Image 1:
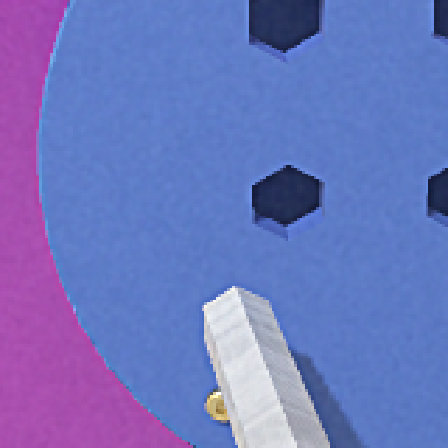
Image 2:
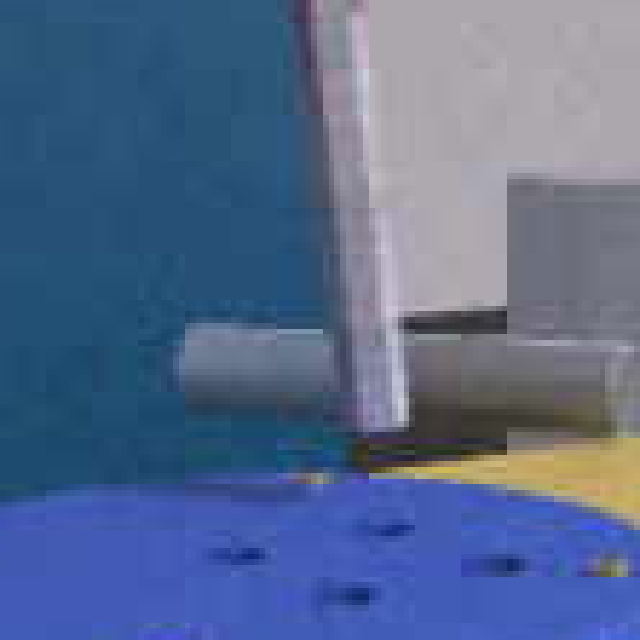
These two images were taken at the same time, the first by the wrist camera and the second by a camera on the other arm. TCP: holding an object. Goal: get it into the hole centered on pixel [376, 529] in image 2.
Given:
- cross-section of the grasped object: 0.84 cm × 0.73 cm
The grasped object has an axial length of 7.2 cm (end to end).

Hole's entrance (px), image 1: [288, 203]
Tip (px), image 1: [236, 319]
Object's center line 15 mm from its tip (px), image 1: [260, 387]
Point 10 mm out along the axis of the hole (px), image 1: [296, 238]
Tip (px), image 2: [376, 424]
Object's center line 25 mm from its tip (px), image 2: [354, 230]
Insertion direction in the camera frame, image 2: [0.01, 0.95, 0.30]
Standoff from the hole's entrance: 10.8 mm
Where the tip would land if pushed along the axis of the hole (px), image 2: [378, 508]
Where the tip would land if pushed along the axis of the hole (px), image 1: [231, 277]
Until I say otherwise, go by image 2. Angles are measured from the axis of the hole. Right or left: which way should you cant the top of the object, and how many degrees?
Right, 6 degrees
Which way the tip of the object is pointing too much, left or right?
It points too much to the right.
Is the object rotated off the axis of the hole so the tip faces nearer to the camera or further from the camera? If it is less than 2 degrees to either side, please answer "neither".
Further
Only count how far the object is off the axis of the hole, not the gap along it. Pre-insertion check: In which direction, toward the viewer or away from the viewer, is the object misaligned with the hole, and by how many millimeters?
Away from the viewer, 11.7 mm
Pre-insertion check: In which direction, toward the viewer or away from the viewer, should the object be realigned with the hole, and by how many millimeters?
Toward the viewer, 11.7 mm
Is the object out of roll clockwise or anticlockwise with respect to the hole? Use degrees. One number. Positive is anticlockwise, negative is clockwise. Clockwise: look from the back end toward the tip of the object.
0
